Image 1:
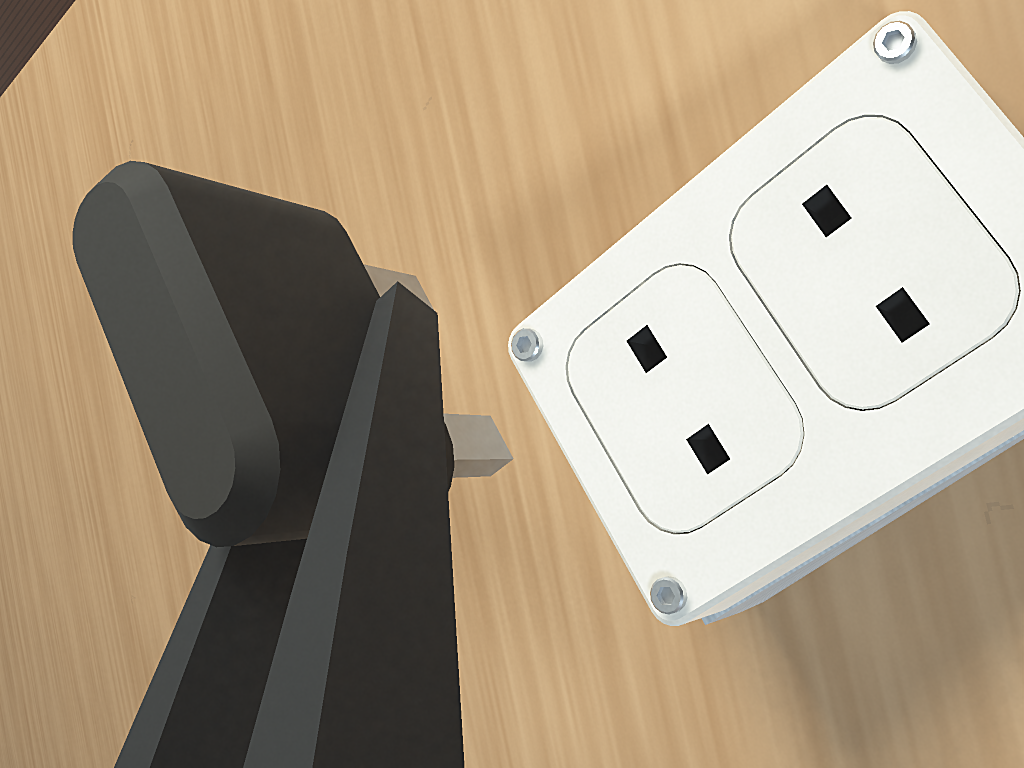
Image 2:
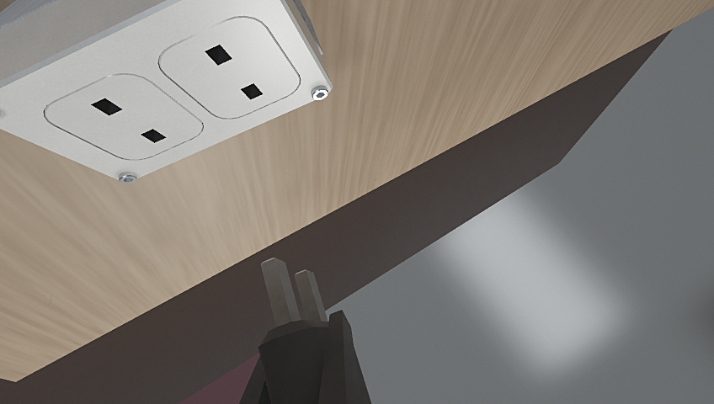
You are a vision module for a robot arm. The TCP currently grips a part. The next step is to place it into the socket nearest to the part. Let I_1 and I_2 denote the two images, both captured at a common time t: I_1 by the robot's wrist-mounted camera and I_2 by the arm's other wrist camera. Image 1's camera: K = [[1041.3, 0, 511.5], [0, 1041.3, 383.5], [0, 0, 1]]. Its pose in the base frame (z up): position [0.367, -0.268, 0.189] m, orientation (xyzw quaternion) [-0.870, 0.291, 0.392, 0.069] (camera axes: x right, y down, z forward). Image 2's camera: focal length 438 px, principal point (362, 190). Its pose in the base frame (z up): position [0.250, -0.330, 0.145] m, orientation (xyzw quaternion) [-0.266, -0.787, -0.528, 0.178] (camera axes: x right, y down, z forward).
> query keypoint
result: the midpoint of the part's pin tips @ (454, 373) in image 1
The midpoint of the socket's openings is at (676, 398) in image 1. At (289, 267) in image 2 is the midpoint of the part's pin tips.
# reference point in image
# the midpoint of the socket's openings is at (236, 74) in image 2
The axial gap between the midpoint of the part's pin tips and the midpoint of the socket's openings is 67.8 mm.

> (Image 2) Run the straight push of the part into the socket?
Yes. It's lined up and straight, so guide it straight in.
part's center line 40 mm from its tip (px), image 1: (204, 347)
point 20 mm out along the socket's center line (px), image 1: (626, 393)
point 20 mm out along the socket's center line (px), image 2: (250, 124)
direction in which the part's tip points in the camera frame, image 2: [-0.32, -0.87, 0.36]
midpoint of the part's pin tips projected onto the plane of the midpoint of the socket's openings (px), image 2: (236, 75)
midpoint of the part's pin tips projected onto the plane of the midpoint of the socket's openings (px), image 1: (676, 395)
